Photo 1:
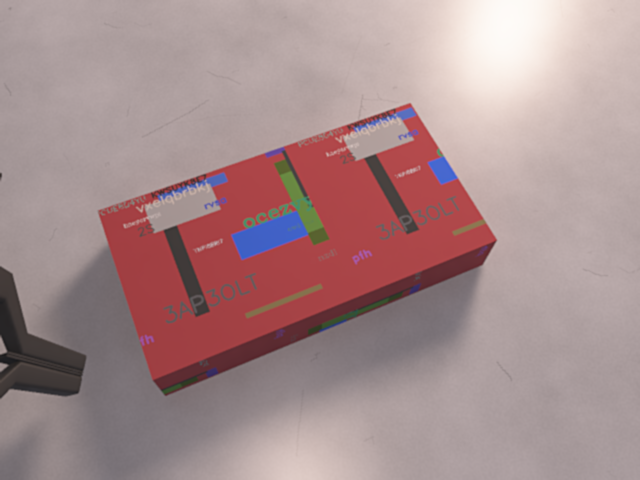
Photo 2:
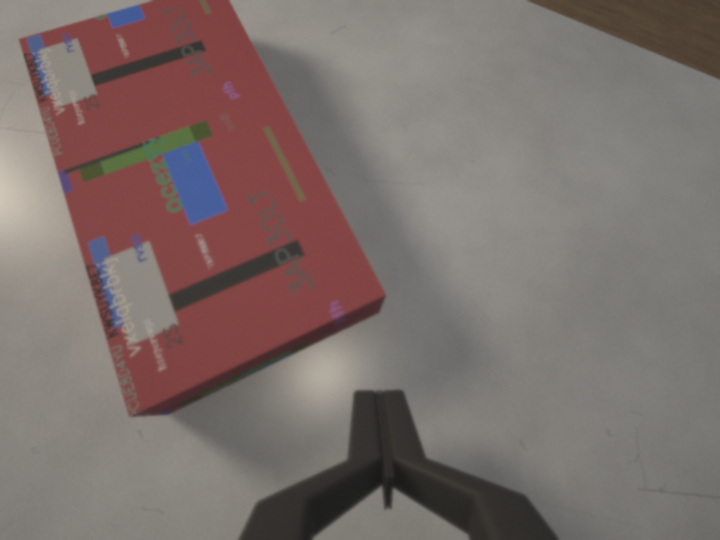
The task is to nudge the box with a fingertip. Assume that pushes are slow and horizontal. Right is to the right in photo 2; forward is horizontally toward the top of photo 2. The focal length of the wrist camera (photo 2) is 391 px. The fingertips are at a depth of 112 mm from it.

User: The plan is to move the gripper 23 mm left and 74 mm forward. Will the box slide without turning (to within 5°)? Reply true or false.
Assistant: false

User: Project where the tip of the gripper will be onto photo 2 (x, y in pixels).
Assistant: [308, 179]
